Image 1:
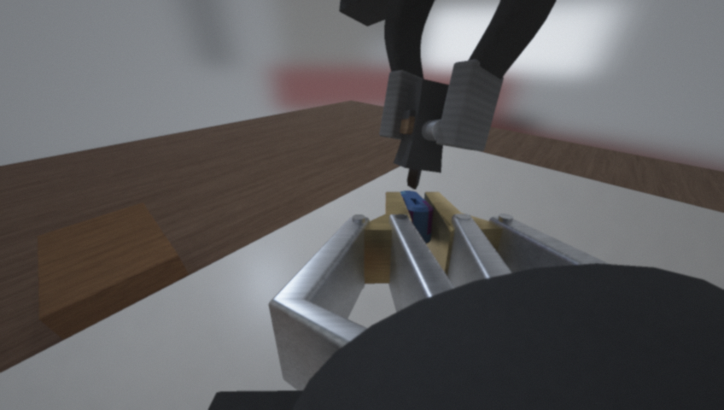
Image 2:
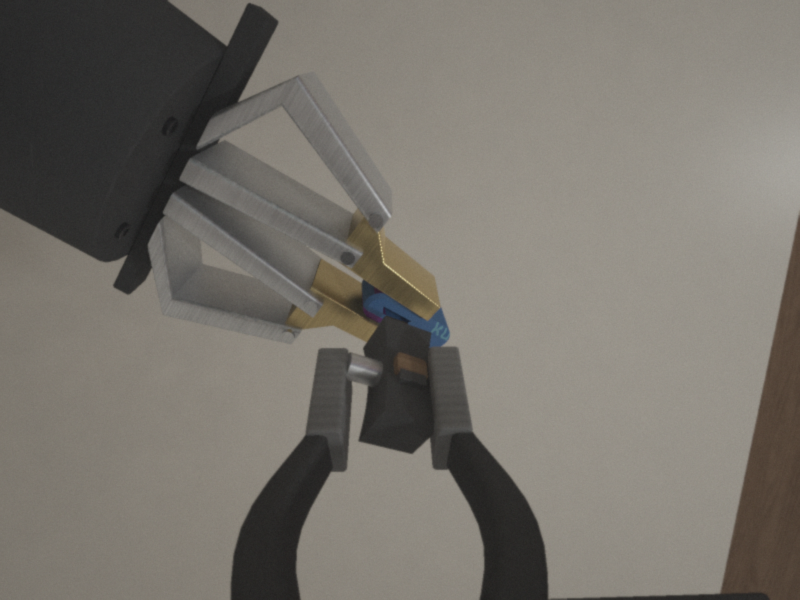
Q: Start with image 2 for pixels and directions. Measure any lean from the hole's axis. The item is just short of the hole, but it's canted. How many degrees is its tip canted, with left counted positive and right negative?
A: -6°
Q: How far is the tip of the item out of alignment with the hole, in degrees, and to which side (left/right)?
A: 6 degrees, right
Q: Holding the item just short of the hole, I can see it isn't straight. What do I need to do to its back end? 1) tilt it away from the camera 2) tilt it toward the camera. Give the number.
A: 2
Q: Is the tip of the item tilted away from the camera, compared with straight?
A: No
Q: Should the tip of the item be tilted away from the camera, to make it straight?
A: Yes
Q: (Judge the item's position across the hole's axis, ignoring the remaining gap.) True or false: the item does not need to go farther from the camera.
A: False
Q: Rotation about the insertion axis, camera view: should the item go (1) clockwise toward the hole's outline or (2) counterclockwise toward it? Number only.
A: 1
